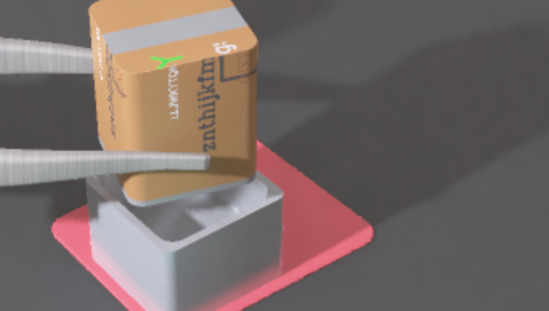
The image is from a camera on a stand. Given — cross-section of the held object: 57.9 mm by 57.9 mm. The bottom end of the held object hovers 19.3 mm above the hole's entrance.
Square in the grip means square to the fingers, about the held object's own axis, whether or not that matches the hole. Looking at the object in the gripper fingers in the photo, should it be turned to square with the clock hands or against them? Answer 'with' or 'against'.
with
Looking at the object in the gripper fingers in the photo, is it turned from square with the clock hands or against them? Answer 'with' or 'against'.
against
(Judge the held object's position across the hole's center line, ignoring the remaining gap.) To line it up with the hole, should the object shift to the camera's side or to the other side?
the other side
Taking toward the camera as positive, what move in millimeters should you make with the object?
-2.1 mm
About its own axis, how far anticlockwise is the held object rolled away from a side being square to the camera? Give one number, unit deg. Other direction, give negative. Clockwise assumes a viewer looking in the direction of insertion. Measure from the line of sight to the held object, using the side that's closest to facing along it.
16.9
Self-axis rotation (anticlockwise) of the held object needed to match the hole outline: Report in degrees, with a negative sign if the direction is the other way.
18.6
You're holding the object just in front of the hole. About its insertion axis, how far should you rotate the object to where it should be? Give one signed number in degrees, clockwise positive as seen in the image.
-18.6°
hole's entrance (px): (182, 185)
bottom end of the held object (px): (175, 155)
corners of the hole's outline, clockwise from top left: (92, 178), (194, 130), (275, 193), (168, 246)
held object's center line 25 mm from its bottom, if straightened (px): (173, 111)
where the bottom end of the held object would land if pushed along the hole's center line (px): (176, 188)
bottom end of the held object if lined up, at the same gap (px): (181, 152)
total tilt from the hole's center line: 0.0°
